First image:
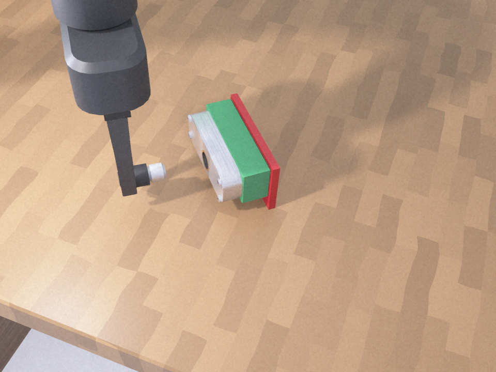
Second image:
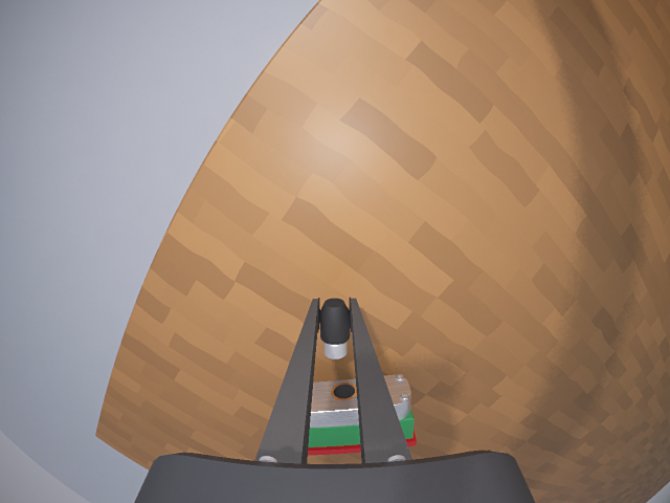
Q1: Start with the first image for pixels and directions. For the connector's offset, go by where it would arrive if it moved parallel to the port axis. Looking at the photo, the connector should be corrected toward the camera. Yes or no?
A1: No
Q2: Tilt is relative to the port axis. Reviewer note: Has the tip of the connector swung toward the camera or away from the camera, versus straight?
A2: The tip has swung 3° toward the camera.
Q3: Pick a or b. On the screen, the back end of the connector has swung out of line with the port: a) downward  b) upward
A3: b
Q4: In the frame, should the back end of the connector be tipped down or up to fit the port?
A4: down
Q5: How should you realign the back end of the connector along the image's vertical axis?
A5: Tilt it down
